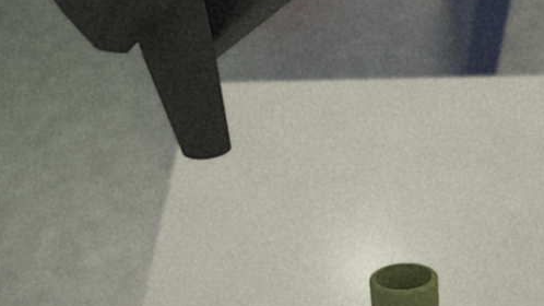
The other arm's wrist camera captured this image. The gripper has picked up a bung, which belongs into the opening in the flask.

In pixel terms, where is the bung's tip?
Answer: (207, 149)

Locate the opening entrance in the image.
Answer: (403, 276)

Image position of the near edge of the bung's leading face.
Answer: (205, 159)

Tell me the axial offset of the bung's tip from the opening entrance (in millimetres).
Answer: 28

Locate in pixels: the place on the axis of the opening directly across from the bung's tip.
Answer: (396, 147)

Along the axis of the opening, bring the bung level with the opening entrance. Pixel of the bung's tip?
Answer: (236, 271)

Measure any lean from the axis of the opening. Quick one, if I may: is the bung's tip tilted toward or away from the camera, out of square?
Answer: Away

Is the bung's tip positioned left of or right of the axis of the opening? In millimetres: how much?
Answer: 37 mm left

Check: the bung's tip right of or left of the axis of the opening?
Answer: left

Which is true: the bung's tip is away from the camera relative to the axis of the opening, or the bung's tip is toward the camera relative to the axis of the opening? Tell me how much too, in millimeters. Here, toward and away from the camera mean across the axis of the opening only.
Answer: 15 mm away

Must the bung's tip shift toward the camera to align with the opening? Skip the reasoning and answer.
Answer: yes

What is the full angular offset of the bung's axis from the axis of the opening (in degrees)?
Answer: 14
